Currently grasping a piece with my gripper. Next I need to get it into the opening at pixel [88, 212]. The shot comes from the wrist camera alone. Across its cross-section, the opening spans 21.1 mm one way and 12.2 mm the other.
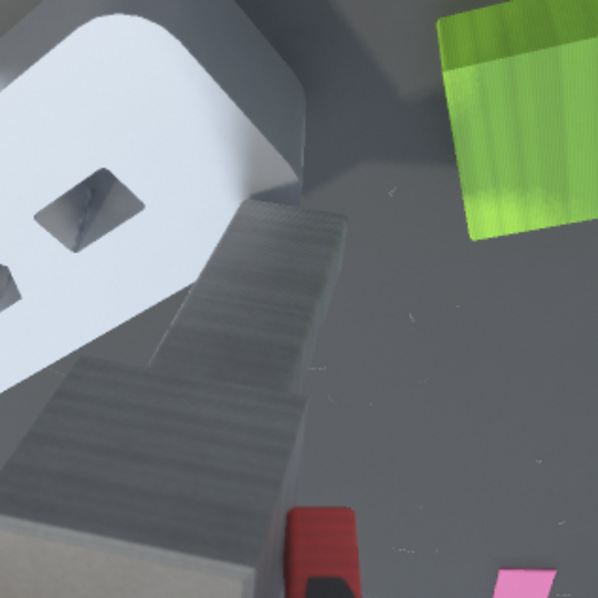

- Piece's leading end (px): (291, 234)
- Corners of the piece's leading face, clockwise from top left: (241, 198), (348, 214), (341, 270), (237, 254)
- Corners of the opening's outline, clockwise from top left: (30, 217), (104, 165), (148, 207), (74, 254)
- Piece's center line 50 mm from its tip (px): (230, 374)
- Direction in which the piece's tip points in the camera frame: [0.22, -0.56, 0.80]
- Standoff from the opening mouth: 0.49 cm
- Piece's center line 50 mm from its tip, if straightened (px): (280, 438)
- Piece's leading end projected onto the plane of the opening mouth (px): (292, 218)
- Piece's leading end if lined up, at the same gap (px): (84, 228)
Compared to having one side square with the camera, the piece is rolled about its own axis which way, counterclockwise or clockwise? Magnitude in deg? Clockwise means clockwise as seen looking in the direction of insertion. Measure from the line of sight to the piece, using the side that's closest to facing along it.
Counterclockwise, 17°
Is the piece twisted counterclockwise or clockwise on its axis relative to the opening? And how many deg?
Clockwise, 40°
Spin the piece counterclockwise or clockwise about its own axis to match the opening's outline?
Counterclockwise
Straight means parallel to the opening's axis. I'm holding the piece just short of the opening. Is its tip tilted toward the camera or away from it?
Away from the camera.
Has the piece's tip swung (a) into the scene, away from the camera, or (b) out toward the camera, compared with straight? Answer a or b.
a
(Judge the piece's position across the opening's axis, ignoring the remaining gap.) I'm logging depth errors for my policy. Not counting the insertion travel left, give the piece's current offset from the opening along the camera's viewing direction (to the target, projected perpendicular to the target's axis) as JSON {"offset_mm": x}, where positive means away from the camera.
{"offset_mm": -7.7}
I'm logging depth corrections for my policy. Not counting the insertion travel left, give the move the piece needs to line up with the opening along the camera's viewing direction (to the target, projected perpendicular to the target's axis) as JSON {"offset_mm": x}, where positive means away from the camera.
{"offset_mm": 7.7}
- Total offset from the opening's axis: 4.06 cm
